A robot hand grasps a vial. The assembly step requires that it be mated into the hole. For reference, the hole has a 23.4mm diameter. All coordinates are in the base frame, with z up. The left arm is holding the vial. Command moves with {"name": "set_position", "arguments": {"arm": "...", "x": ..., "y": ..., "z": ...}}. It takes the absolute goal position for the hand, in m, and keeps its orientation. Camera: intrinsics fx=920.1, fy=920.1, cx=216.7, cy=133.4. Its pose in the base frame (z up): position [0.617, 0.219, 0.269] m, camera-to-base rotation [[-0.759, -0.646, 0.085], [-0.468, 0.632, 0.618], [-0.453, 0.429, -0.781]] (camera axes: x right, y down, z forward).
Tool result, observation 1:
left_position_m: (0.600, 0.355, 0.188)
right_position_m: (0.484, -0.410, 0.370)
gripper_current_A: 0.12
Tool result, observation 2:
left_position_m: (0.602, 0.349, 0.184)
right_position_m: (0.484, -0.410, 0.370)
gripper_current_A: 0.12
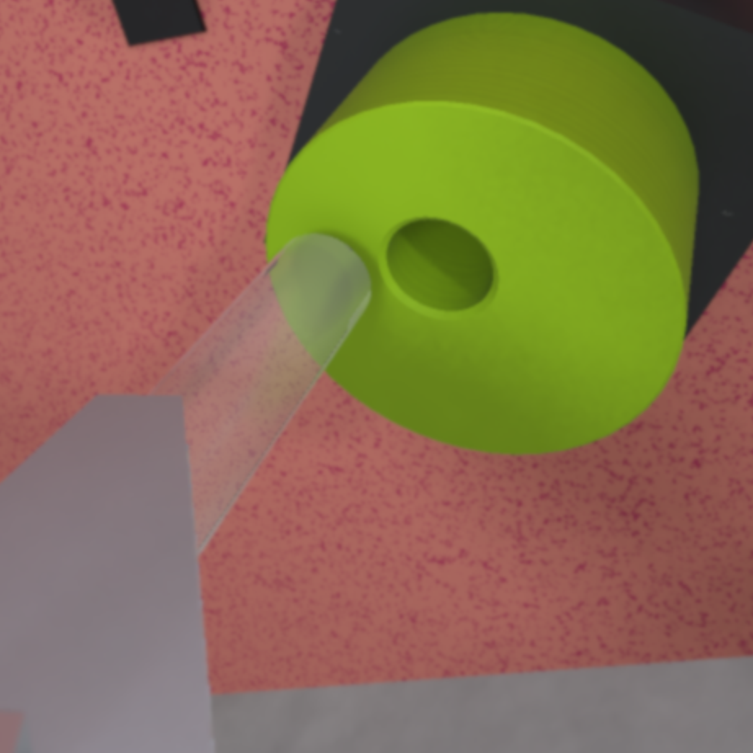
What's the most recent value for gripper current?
0.12 A

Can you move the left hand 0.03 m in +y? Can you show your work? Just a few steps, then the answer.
Now at (0.602, 0.349, 0.184)
Move by (0.000, 0.030, 0.000)
x: 0.602 + 0.000 = 0.602
y: 0.349 + 0.030 = 0.379
z: 0.184 + 0.000 = 0.184
Answer: {"name": "set_position", "arguments": {"arm": "left", "x": 0.602, "y": 0.379, "z": 0.184}}

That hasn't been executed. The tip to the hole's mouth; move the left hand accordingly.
{"name": "set_position", "arguments": {"arm": "left", "x": 0.585, "y": 0.333, "z": 0.177}}
